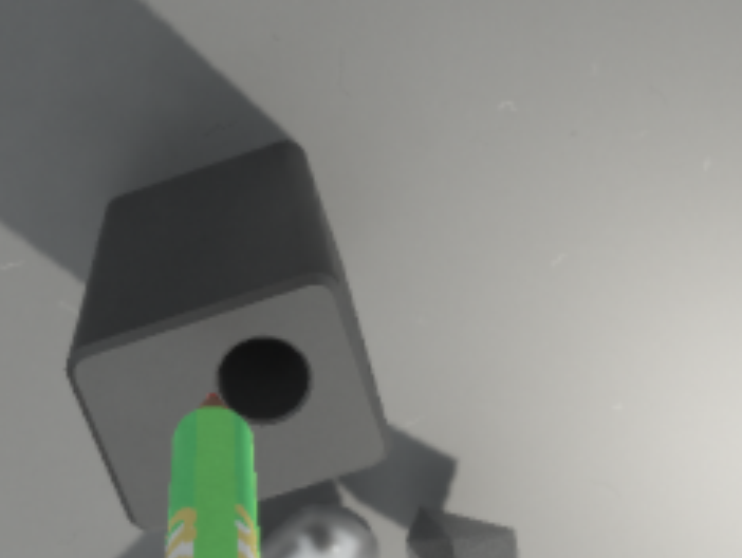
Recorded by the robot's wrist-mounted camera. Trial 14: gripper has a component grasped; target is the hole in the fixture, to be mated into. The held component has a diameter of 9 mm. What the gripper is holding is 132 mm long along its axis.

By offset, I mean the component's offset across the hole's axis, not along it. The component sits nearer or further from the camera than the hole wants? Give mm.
Nearer, 3 mm.
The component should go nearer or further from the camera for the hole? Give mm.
Further, 3 mm.
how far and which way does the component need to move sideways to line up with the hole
6 mm right
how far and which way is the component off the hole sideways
6 mm left
